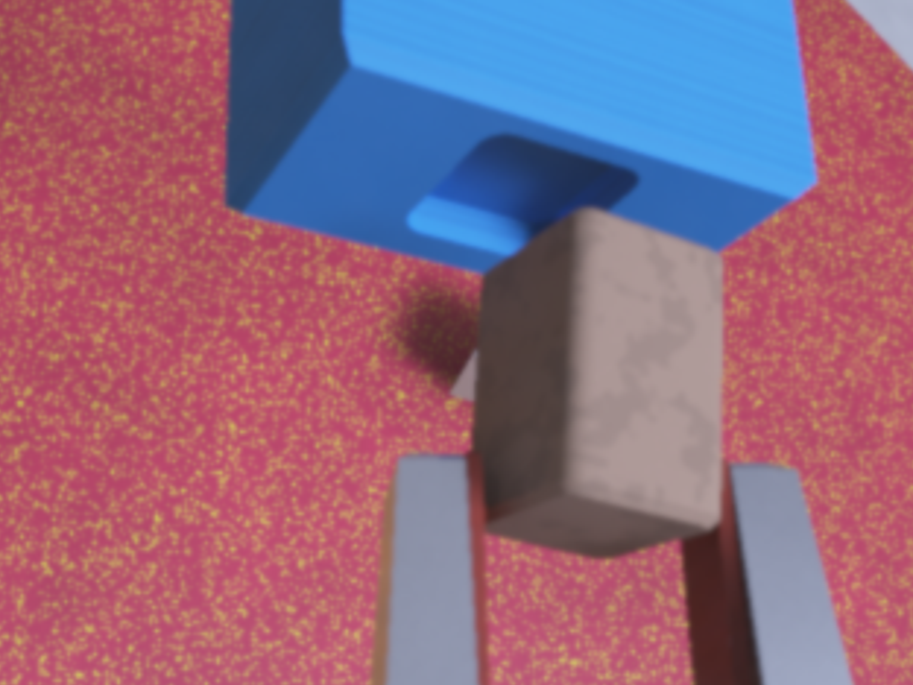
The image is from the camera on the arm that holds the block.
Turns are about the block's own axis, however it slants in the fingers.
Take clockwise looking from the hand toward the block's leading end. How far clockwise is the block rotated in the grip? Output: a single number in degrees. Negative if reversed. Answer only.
22

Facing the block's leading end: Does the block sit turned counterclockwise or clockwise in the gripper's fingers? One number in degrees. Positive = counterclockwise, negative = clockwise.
22
